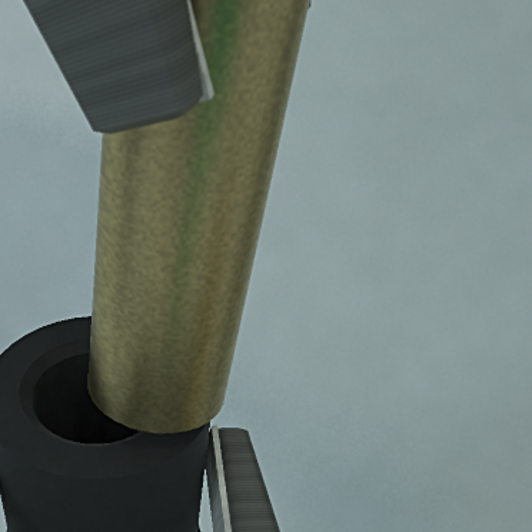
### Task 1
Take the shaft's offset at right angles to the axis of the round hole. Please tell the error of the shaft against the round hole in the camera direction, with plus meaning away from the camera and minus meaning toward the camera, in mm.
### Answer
-6 mm

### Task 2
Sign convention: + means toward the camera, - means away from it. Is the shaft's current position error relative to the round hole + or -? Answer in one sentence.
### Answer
The error is +.

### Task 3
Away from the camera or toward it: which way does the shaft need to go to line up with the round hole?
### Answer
away

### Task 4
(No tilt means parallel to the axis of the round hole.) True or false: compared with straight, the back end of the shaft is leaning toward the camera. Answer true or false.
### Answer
false

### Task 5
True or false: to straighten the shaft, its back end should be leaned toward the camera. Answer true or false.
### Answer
true

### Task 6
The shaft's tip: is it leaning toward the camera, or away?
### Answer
toward

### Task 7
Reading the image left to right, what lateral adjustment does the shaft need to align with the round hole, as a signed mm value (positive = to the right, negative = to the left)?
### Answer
-10 mm

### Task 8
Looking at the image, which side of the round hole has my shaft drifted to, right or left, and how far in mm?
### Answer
Right, 10 mm

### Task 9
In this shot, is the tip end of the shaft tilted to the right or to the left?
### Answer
It's tilted to the left.

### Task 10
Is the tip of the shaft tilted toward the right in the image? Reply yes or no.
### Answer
no
